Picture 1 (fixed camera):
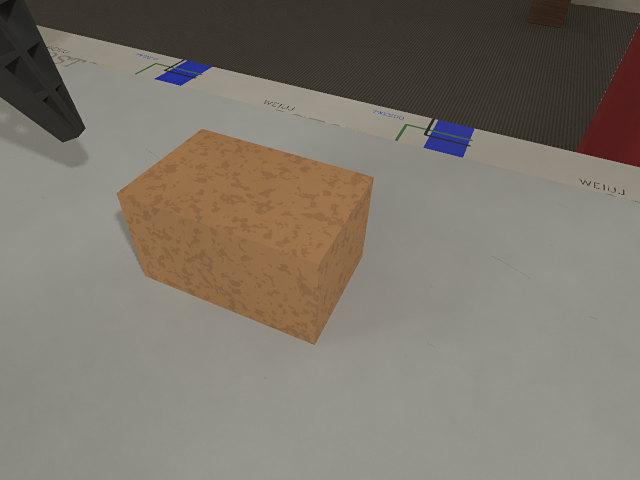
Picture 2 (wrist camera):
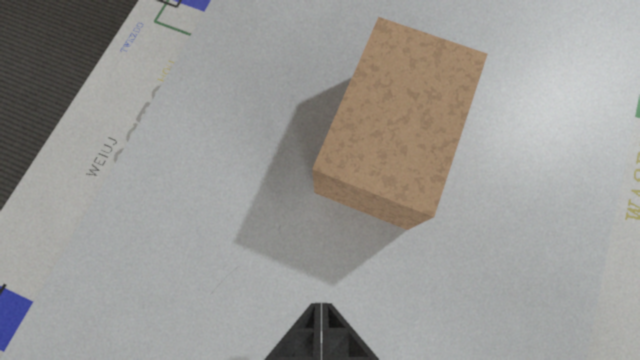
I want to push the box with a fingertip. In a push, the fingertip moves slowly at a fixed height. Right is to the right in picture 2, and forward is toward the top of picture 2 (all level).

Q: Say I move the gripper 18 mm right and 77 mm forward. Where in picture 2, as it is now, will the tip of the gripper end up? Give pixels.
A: [362, 124]

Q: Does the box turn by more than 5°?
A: Yes.

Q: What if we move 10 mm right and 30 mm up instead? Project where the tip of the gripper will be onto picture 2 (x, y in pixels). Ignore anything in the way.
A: [355, 325]

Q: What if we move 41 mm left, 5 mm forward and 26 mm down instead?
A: [230, 295]
